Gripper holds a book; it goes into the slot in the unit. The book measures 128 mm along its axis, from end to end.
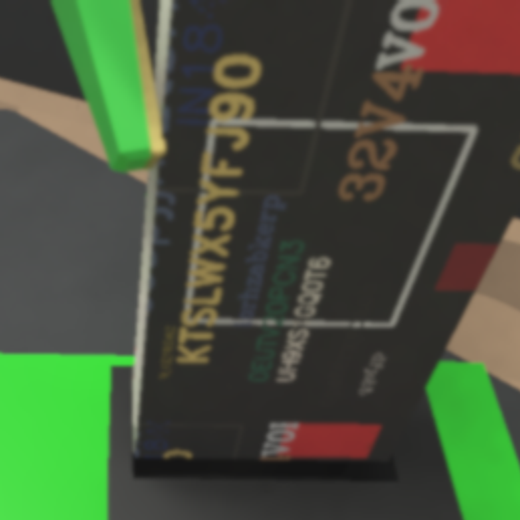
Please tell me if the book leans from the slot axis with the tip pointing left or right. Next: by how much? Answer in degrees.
0°
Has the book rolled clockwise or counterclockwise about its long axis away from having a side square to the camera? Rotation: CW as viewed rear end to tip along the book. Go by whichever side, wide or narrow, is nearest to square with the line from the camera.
counterclockwise
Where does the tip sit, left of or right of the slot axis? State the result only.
left
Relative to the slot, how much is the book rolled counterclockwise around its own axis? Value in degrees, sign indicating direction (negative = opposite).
0
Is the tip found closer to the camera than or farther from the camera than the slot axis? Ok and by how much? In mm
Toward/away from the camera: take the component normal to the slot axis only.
1.2 mm closer
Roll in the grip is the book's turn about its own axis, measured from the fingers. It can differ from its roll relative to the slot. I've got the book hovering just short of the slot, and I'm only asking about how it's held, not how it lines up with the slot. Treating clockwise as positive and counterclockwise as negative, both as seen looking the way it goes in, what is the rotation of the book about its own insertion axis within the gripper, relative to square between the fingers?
14°
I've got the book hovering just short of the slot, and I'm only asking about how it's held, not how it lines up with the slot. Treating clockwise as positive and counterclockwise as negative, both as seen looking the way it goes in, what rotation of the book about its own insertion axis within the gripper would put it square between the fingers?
-14°
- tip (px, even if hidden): (256, 423)
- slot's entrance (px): (260, 434)
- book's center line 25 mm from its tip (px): (276, 351)
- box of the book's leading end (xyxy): [134, 388, 384, 460]
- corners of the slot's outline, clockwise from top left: (131, 390), (378, 394), (399, 481), (132, 478)
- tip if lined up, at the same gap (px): (264, 421)
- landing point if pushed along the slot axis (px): (252, 436)
